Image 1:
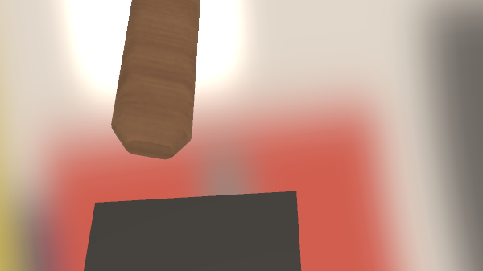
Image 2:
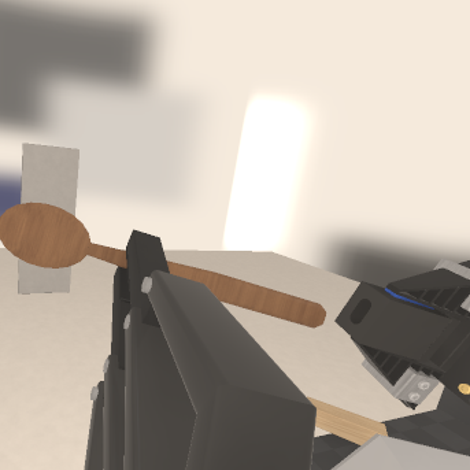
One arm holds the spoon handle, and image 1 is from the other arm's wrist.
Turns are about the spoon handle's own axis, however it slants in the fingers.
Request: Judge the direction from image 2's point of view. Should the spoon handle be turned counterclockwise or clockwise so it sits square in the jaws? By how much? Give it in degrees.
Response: Clockwise, 29°
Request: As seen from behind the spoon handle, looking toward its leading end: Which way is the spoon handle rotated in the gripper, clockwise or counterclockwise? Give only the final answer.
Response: Counterclockwise
